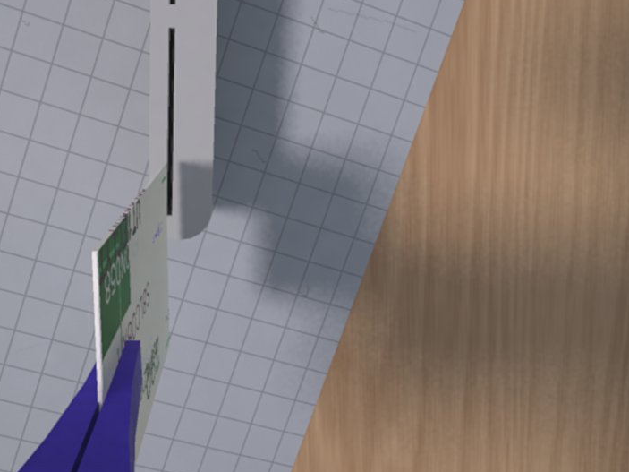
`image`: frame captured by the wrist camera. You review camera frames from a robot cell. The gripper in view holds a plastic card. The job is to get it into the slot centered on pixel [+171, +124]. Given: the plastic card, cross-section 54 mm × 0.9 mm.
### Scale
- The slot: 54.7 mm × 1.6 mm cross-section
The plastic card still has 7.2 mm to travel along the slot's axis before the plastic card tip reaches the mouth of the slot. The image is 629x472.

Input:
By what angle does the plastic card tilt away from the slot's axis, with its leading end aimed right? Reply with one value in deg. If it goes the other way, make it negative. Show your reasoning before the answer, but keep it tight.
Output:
Leading end at (166, 256)
50 mm back along its center line: (137, 324)
If it were straight, that would be at (169, 325)
The difference has a component of 32.0 px left
At about 4.66 px/mm, that's 32.0 / 4.66 = 6.9 mm
Its tail end leans asin(6.9 / 50) = 8° that way, so its leading end points right
So: +8
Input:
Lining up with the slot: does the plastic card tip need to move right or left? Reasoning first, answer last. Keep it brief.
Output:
Leading end at (166, 256), slot at (171, 124)
Gap along the axis ≈ 7.2 mm
Pushed straight in, it lands at (165, 249)
Its miss has a component of 7.8 px left
Scale that way ≈ 3.41 px/mm
Offset = 7.8 / 3.41 = 2.3 mm
So: Right
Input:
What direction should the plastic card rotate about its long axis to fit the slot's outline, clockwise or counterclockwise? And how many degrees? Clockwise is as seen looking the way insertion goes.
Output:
Clockwise, 2°
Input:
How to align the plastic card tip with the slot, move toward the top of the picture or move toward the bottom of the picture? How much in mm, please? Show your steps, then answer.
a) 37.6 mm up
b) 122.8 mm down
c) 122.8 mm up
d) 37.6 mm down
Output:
Leading end at (166, 256), slot at (171, 124)
Gap along the axis ≈ 7.2 mm
Pushed straight in, it lands at (165, 249)
Its miss has a component of 124.7 px toward the bottom of the picture
Scale that way ≈ 3.32 px/mm
Offset = 124.7 / 3.32 = 37.6 mm
So: a
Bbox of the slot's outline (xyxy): [166, 30, 175, 213]
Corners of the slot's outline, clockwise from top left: (169, 30), (175, 30), (172, 213), (166, 213)
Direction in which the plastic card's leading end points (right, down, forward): [0.00, -0.17, 0.99]
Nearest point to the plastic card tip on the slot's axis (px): (171, 127)
